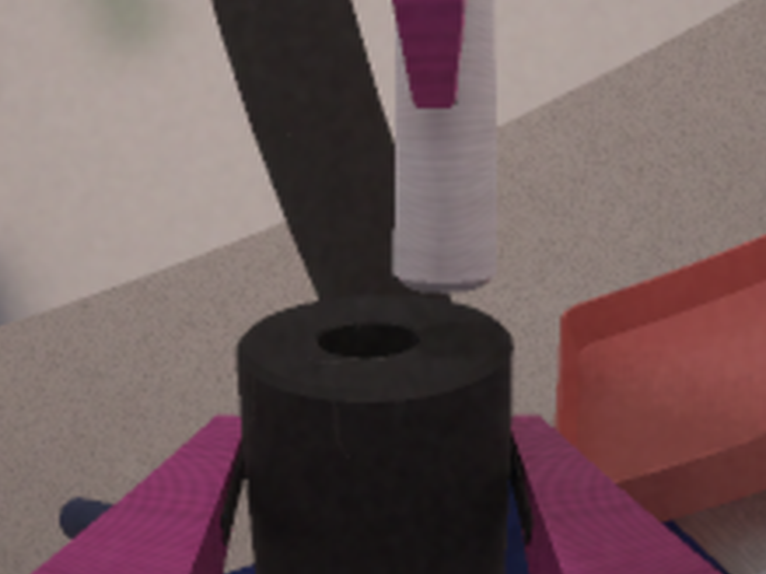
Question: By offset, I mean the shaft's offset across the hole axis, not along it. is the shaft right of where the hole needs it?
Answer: yes
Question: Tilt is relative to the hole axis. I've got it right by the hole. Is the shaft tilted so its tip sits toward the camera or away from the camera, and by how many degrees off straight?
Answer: Tip toward the camera, 6°
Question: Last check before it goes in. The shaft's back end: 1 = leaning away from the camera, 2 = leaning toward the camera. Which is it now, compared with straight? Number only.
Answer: 1
